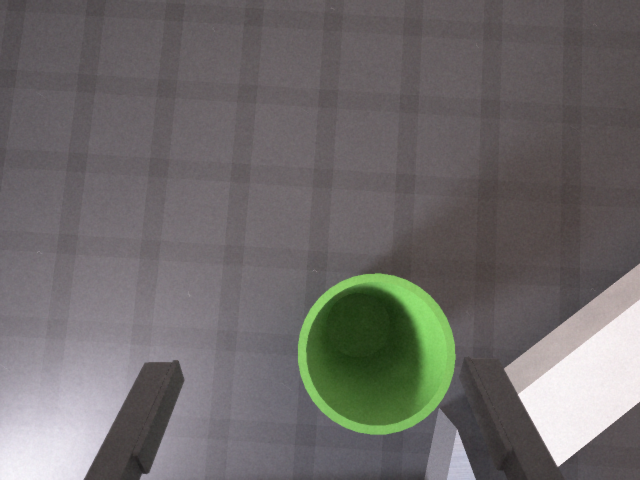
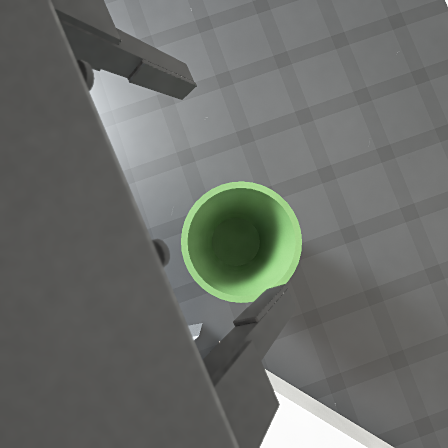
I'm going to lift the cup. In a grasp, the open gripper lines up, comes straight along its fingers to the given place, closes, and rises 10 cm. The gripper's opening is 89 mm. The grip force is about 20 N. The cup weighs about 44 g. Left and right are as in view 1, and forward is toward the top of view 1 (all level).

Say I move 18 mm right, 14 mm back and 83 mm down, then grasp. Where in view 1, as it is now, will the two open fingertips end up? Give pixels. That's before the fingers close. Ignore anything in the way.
[272, 351] and [433, 349]

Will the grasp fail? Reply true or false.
false
